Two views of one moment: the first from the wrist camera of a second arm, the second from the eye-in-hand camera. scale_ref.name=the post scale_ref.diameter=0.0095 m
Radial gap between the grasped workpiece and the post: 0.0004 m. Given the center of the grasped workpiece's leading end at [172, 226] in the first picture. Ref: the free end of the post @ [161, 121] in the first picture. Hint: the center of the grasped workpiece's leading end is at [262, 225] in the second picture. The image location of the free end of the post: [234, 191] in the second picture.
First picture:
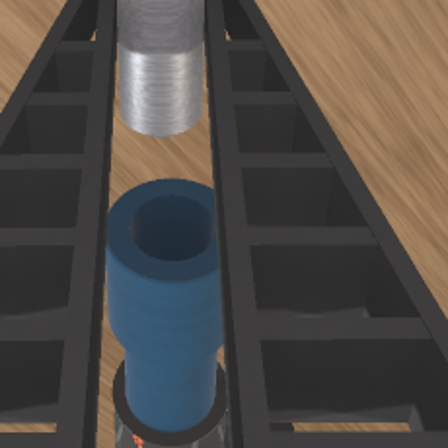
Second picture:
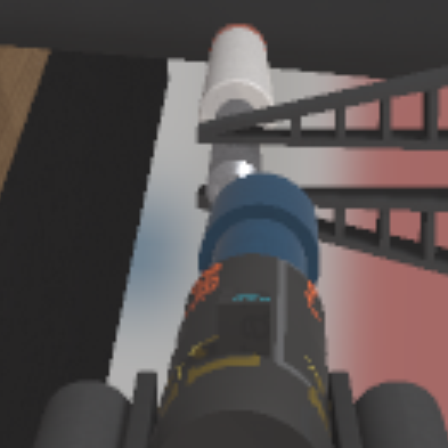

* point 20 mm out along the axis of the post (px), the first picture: [161, 243]
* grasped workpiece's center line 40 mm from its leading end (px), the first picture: [170, 414]
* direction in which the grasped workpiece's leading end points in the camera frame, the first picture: [0.00, -0.82, -0.57]
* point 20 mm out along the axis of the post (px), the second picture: [233, 233]
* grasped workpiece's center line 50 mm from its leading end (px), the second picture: [247, 392]
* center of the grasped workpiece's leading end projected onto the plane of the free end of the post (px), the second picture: [260, 199]
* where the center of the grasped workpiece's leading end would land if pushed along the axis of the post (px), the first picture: [172, 146]
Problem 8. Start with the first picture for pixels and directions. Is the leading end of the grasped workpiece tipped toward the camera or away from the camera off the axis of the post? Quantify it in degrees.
toward, 3°
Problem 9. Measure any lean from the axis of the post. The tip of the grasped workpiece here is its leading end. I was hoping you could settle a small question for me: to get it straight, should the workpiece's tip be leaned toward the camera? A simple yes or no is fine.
No
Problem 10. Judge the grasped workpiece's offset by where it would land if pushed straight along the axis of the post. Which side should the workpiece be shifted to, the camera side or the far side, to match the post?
The far side, 4.3 mm.
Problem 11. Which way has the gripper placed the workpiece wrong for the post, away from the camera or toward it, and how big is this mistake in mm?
Toward the camera, 4.3 mm.
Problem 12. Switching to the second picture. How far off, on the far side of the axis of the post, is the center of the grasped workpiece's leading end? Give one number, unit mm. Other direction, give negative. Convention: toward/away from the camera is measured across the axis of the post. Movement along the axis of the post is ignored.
1.4
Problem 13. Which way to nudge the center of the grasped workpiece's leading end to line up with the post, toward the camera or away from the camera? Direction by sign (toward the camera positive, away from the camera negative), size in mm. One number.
1.4
